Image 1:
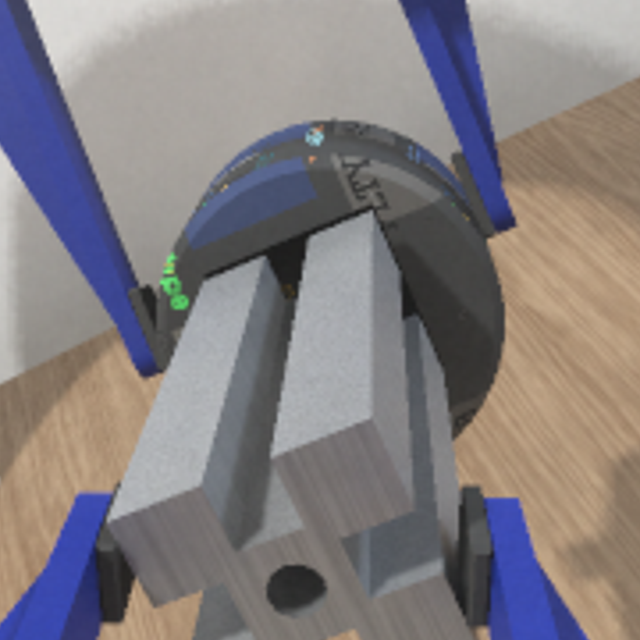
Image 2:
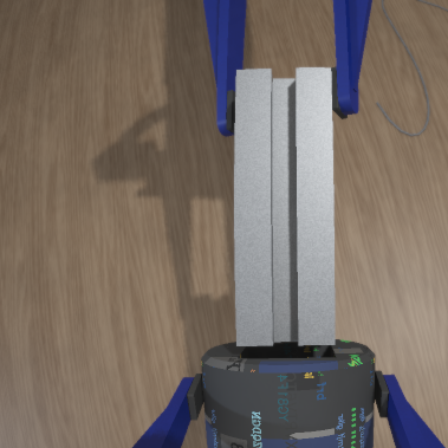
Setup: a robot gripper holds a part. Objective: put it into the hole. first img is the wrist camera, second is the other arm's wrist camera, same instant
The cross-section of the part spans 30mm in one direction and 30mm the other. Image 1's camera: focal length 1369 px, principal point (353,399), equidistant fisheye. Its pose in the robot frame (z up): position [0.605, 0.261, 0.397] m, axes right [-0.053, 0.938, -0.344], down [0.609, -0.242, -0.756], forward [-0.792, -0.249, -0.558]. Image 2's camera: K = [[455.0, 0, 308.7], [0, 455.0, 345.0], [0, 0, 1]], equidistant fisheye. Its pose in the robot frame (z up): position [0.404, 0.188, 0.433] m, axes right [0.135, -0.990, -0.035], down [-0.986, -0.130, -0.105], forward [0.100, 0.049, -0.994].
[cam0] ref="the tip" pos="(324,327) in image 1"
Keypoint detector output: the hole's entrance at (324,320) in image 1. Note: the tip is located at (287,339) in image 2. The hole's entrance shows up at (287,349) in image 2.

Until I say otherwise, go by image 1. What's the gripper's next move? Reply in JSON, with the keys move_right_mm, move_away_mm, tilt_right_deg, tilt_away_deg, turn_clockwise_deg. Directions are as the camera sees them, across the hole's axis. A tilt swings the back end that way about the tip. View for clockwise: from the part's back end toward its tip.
{"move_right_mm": -0.1, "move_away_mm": 0.0, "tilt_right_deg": 0, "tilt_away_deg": -1, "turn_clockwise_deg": 0}
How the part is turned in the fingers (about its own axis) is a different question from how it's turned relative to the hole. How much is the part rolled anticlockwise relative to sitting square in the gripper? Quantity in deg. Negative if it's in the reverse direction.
24
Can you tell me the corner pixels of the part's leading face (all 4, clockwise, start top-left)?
(203,281), (372,210), (443,372), (279,437)
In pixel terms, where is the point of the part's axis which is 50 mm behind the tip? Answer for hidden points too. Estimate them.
(311,447)
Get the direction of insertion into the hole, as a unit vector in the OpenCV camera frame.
[0.02, -0.35, 0.94]
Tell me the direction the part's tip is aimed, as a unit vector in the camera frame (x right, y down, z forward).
[0.01, -0.36, 0.93]
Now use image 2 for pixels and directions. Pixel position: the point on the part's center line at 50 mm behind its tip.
(285,190)
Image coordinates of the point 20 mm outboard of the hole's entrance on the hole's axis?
(286,290)
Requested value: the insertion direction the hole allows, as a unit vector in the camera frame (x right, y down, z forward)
[0.01, 0.99, 0.16]
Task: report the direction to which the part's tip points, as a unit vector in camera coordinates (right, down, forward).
[0.01, 0.99, 0.15]
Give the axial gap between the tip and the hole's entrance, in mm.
3.7 mm
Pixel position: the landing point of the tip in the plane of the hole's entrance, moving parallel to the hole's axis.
(287,349)
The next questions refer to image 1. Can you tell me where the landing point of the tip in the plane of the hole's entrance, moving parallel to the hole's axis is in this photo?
(325,320)
